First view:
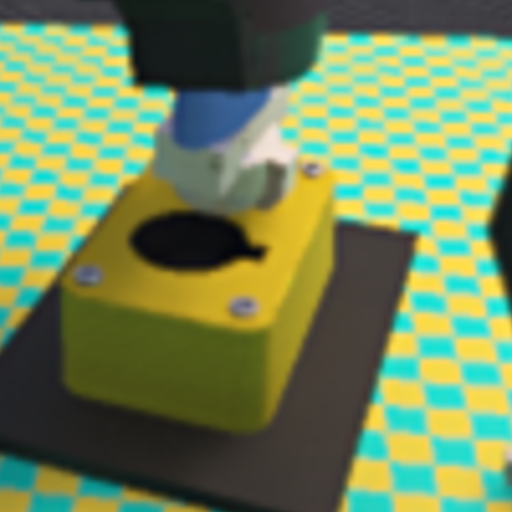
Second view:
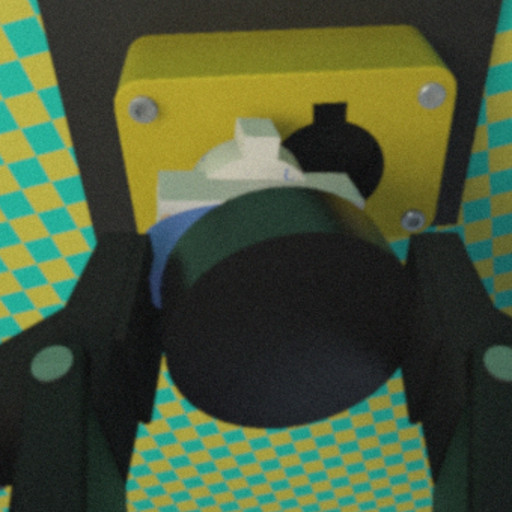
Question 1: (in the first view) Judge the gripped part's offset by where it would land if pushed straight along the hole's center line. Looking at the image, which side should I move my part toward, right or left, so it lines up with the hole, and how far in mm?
Left, 6 mm
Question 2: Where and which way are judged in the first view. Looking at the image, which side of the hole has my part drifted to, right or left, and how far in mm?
Right, 6 mm
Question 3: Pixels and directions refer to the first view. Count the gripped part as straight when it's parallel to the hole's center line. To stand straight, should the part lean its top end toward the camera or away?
away
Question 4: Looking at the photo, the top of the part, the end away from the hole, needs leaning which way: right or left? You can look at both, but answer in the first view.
left
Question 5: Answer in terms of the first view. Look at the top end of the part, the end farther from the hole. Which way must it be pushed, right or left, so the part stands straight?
Left
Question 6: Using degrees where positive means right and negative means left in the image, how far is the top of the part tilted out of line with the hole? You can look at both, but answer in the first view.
5°
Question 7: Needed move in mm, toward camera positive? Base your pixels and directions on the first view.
17 mm
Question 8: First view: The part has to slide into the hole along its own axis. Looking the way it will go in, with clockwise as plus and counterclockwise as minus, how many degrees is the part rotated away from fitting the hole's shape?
+8°
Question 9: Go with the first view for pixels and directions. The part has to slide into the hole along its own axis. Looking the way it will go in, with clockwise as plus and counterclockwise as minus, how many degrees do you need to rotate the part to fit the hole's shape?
-8°
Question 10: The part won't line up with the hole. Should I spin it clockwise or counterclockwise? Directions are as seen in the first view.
Spin it 8° counterclockwise.
